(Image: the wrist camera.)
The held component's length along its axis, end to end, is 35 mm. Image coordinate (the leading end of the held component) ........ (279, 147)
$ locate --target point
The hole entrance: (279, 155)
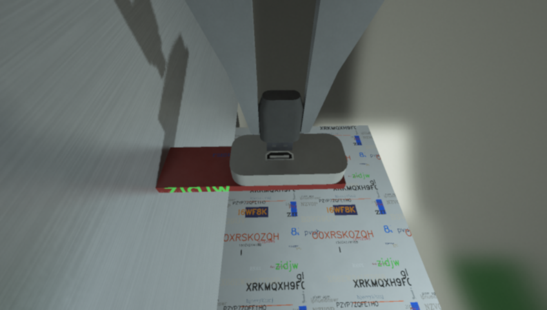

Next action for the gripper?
It's lined up and straight, so push it straight in.
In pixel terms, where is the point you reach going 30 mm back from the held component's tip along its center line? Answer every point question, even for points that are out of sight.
(280, 103)
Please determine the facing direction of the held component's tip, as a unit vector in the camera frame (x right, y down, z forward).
[0.00, 0.64, 0.77]
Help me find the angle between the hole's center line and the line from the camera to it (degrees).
40 deg
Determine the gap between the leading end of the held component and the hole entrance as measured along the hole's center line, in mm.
6.8 mm
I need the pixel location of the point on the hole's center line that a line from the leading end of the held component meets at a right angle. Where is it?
(279, 147)
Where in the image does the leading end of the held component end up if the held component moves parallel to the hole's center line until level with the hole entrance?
(279, 155)
